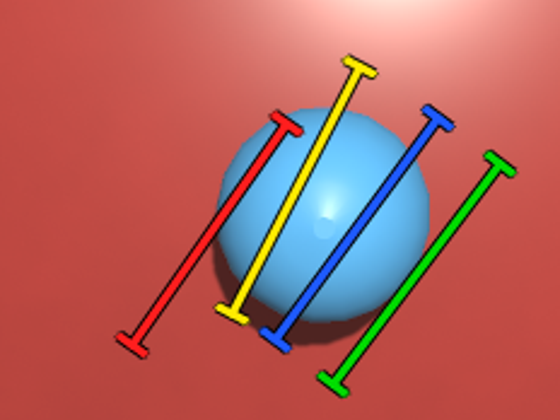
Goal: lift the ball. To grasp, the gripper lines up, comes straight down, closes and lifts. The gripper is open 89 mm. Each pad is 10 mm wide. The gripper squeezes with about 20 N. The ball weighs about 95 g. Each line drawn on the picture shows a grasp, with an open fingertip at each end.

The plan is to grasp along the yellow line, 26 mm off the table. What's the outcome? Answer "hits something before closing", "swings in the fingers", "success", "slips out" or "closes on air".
success
